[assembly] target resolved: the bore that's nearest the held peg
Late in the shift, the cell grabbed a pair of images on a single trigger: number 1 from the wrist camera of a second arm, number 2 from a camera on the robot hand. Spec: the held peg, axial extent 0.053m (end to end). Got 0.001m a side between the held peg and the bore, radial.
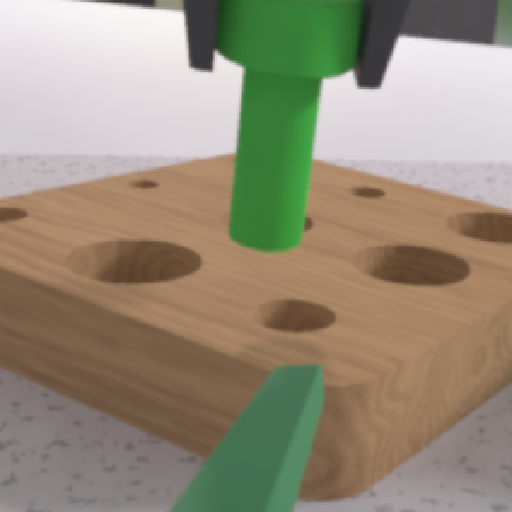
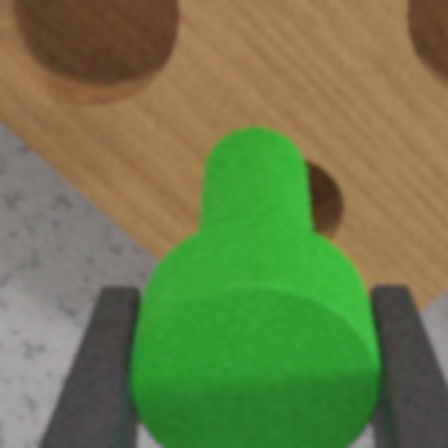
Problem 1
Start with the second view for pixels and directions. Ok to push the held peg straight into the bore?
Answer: No. Swing the held peg's tail end 2.5° left and 7.8° to the near side, pivoting on its tip. Move the held peg 6.2 mm right and 10.1 mm to the far side. Then slide it straight in.
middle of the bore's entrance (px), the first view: (293, 315)
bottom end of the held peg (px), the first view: (265, 235)
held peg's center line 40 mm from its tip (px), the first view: (285, 51)
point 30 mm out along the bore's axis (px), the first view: (302, 175)
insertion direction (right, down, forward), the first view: [-0.12, 0.95, 0.30]
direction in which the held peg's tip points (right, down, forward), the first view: [-0.19, 0.89, 0.41]
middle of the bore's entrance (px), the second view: (292, 208)
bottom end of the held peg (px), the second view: (254, 174)
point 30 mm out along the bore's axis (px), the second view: (291, 281)
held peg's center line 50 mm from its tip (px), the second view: (255, 375)
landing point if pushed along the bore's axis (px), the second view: (257, 148)
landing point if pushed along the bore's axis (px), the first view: (262, 296)
